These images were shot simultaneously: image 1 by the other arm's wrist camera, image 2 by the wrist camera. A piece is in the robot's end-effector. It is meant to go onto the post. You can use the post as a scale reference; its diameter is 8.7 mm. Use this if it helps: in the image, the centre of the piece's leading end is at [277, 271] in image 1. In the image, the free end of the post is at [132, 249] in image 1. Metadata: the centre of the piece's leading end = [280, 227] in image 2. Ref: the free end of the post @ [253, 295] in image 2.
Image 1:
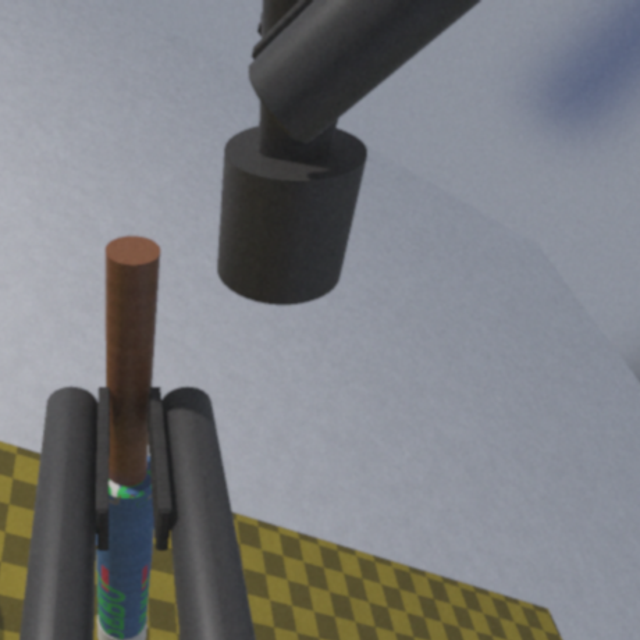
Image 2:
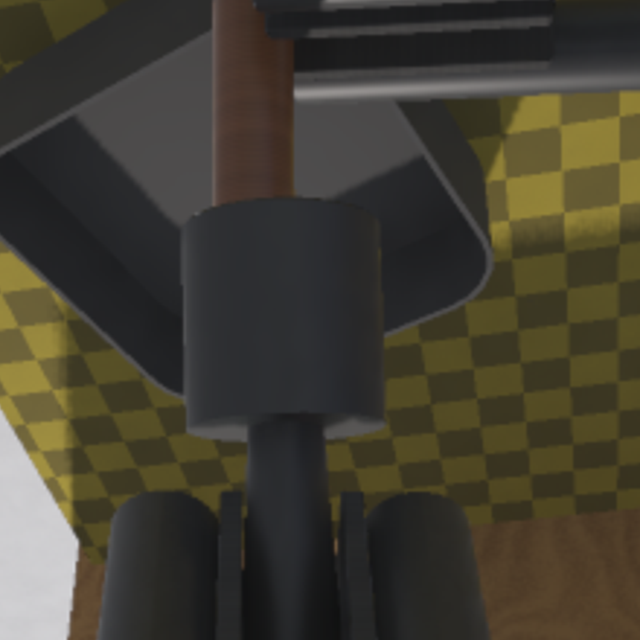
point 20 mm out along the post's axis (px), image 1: [136, 116]
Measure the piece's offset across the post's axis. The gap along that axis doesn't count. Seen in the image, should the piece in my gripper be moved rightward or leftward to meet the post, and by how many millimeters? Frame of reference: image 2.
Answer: Leftward, 2.6 mm
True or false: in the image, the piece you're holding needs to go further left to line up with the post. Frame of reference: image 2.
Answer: True
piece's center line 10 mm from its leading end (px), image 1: [286, 207]
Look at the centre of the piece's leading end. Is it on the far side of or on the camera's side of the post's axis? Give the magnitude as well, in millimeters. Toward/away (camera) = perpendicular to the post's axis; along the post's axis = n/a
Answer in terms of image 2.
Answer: 22.1 mm to the camera's side
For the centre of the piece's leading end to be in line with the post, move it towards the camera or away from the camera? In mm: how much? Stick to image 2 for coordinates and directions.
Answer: 22.1 mm away
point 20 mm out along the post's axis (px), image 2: [254, 483]
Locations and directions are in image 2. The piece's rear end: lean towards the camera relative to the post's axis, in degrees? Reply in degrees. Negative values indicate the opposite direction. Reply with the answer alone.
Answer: -4
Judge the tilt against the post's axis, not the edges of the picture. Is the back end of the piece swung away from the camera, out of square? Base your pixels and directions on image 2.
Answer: Yes
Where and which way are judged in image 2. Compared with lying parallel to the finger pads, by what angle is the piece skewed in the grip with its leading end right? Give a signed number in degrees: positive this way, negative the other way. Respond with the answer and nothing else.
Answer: -2
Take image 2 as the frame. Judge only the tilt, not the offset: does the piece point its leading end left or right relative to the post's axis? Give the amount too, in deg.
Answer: 1° left
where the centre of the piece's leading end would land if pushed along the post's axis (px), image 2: [280, 219]
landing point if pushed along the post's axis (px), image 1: [276, 275]
